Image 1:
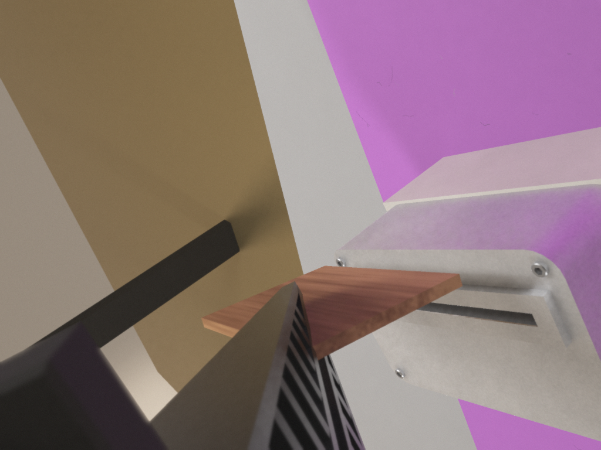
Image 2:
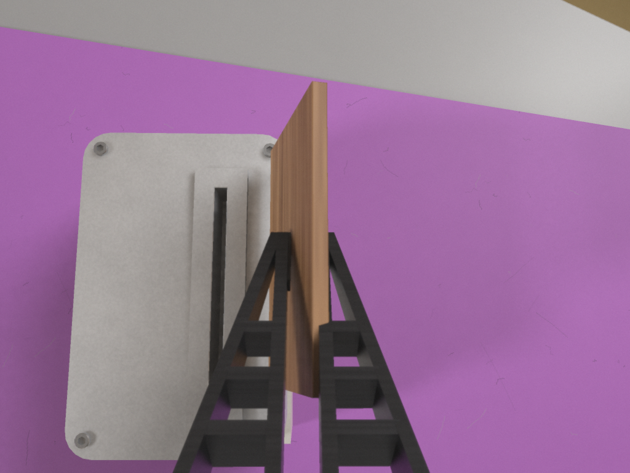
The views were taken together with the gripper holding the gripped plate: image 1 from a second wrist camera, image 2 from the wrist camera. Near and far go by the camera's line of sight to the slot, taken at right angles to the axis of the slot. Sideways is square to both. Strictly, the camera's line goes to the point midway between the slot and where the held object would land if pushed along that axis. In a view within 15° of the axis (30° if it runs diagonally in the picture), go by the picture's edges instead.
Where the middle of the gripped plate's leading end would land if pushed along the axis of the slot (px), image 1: (397, 261)
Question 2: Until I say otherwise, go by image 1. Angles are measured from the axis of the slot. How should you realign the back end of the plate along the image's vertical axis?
Tilt it down
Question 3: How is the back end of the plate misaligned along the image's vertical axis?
Tilted up
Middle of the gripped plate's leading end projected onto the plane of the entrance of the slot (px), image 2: (276, 266)
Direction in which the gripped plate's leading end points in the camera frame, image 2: [-0.25, 0.18, 0.95]
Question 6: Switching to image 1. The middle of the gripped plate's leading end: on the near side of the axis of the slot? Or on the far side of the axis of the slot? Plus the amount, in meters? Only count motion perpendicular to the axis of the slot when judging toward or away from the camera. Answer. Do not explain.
0.0003 m to the far side
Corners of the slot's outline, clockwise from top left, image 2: (214, 187), (227, 187), (220, 417), (207, 417)
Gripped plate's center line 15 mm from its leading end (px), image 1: (345, 291)
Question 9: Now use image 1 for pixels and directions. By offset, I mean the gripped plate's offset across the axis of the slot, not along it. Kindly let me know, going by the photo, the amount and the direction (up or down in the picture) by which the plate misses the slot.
Up, 19.9 mm
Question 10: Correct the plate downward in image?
Yes
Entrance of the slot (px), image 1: (441, 308)
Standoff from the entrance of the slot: 0.0070 m
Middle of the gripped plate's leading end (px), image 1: (383, 274)
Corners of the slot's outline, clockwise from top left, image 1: (372, 296), (531, 314), (536, 326), (376, 304)
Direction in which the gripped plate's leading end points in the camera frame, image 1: [0.83, -0.31, 0.47]
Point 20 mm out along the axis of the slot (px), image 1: (399, 348)
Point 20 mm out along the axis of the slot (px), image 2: (207, 294)
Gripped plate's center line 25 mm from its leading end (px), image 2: (294, 250)
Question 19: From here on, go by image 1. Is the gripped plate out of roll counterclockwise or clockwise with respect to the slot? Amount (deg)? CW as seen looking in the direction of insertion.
0°
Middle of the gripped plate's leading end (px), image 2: (275, 264)
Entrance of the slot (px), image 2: (217, 299)
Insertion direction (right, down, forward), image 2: [-0.02, 0.16, 0.99]
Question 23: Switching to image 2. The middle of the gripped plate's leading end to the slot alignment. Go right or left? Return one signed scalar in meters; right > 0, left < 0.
-0.0174
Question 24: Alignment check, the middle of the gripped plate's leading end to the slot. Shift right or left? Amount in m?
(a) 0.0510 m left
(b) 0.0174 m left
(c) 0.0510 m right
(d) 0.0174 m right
b
